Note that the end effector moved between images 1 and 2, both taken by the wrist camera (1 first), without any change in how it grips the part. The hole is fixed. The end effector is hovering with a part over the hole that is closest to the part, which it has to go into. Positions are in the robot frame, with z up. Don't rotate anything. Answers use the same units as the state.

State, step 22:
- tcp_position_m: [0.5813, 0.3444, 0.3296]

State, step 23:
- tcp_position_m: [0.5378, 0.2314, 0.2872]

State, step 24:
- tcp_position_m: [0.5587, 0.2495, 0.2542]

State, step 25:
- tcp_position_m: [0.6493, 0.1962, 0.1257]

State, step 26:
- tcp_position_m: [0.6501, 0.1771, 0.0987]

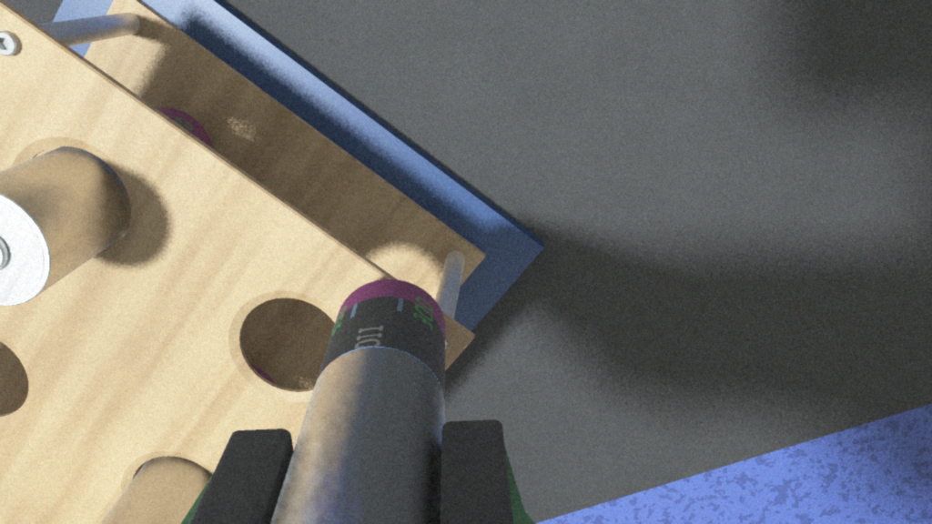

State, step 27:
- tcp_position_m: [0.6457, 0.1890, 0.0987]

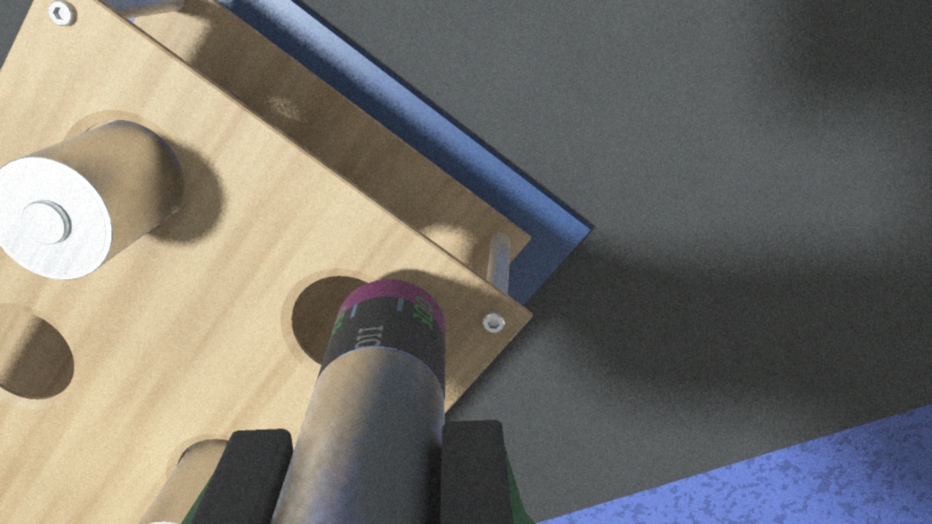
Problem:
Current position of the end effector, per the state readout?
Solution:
[0.6457, 0.1890, 0.0987]
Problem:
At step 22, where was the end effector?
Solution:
[0.5813, 0.3444, 0.3296]
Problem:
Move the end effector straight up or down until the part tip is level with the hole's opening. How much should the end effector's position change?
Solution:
[0.0000, 0.0000, -0.0071]
